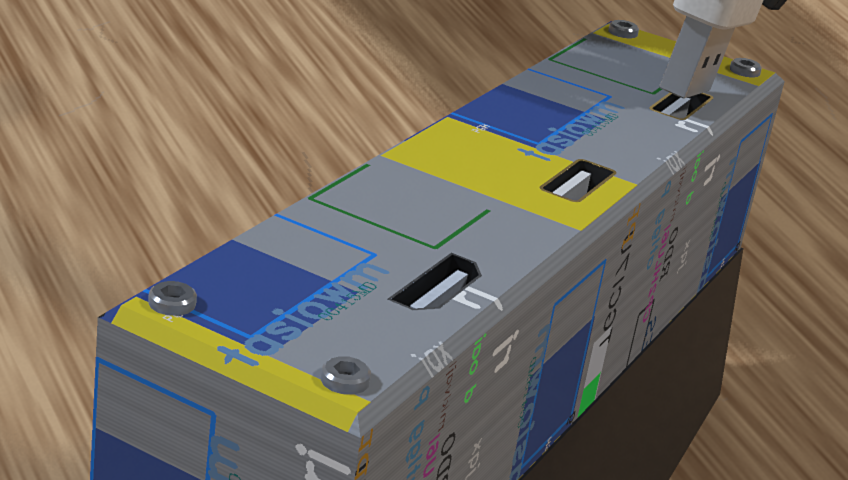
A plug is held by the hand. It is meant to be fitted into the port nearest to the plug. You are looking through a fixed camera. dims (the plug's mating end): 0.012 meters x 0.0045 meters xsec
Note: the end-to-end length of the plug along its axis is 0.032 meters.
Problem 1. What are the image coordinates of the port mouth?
(681, 102)

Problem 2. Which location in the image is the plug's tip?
(684, 89)

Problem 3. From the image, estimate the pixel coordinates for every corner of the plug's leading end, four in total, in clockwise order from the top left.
(657, 87), (684, 80), (710, 91), (684, 99)

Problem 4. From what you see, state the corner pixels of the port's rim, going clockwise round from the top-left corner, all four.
(650, 109), (681, 86), (711, 96), (682, 119)

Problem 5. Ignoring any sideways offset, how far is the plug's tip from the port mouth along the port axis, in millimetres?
2 mm

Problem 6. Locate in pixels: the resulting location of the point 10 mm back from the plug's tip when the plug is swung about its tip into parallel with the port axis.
(698, 28)

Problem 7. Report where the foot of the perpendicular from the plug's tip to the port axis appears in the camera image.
(684, 89)

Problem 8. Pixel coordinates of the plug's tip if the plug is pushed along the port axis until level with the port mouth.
(681, 102)

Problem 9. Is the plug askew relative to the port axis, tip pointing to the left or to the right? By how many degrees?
left, 8°

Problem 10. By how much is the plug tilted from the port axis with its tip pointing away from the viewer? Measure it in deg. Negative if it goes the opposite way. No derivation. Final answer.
-8

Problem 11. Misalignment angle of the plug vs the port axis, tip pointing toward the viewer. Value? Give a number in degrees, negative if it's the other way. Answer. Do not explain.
8
